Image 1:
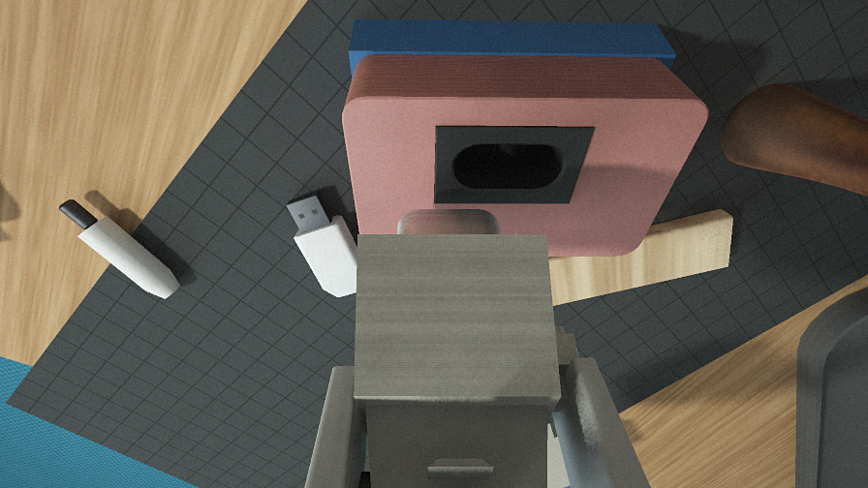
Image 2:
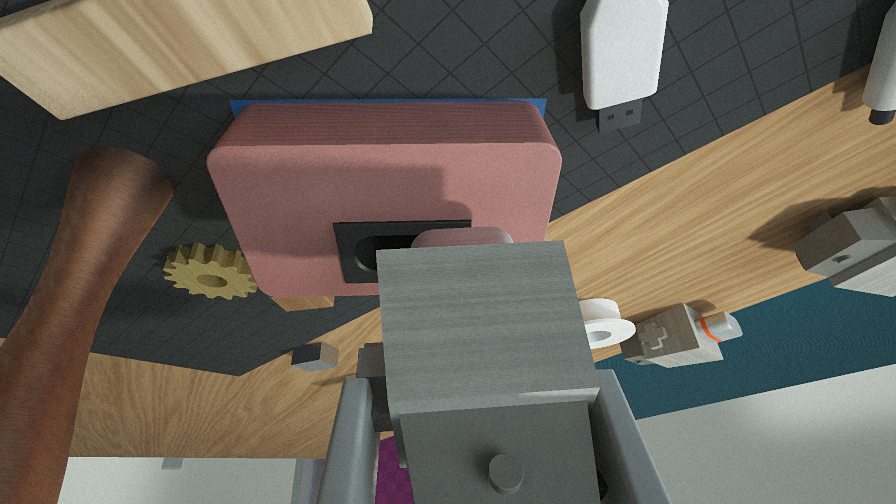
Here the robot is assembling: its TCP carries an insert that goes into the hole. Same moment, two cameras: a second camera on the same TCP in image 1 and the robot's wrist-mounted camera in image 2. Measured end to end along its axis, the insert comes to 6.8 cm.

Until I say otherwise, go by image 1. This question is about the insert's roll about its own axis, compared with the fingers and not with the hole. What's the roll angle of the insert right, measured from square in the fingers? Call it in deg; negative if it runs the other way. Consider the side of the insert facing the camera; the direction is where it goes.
0
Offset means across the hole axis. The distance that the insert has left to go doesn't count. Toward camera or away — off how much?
8.0 mm away from the camera.
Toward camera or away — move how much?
8.0 mm toward the camera.
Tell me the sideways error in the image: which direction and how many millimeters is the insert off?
Left, 18.1 mm
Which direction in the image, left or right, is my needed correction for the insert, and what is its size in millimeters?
Right, 18.1 mm
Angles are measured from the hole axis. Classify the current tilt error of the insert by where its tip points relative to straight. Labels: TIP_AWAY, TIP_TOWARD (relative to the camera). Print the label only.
TIP_TOWARD
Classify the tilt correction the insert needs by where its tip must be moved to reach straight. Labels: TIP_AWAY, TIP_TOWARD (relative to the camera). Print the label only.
TIP_AWAY
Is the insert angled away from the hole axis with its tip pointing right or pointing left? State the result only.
Right
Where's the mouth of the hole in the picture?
(508, 169)
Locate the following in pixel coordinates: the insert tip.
(448, 225)
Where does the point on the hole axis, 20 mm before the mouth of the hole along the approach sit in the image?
(521, 219)
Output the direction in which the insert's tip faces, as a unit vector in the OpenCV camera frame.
[0.00, -0.73, 0.68]
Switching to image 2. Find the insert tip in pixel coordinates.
(461, 245)
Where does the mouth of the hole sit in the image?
(404, 255)
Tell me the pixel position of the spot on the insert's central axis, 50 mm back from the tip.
(489, 421)
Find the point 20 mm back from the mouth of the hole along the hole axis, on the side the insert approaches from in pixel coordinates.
(403, 305)
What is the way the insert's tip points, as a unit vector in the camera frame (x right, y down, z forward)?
[-0.08, -0.65, 0.76]
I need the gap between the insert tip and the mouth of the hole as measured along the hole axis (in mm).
9.3 mm
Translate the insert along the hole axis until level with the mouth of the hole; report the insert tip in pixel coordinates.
(458, 223)
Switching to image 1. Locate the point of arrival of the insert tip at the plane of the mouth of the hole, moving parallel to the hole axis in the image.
(446, 203)
